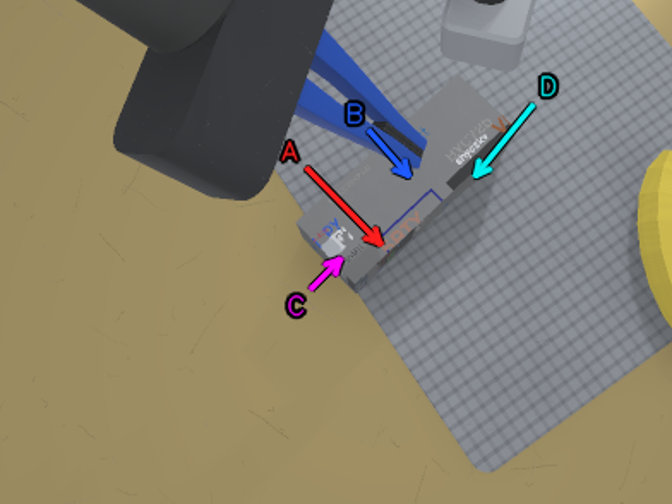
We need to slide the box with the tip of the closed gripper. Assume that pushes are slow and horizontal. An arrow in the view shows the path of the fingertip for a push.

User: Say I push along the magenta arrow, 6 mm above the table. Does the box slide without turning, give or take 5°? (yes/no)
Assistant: yes
